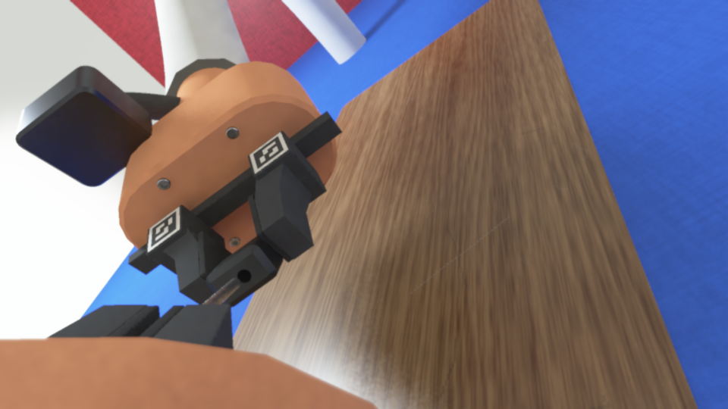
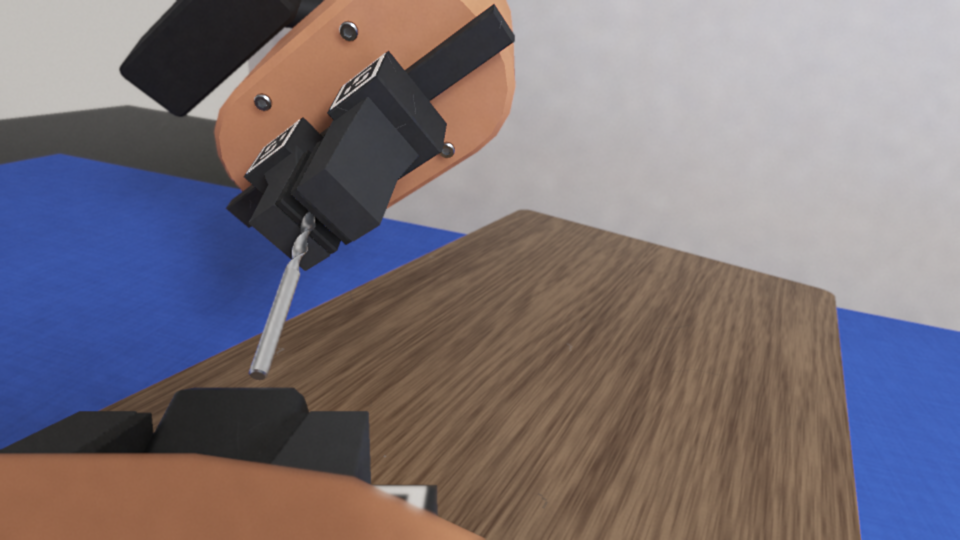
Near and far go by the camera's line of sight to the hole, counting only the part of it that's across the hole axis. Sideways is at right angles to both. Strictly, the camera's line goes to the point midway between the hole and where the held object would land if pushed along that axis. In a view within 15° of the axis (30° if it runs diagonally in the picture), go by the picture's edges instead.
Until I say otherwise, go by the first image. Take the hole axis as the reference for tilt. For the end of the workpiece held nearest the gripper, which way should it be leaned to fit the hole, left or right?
right

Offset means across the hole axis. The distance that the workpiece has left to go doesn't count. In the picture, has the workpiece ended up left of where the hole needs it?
Yes

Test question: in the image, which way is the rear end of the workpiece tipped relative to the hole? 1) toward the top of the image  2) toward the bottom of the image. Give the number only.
1

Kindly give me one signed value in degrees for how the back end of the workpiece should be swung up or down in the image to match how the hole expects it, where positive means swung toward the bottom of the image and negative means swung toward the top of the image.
+5°

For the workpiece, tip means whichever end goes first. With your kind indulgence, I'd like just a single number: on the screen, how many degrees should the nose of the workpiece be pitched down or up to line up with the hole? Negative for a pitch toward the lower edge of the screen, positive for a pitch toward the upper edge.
+5°
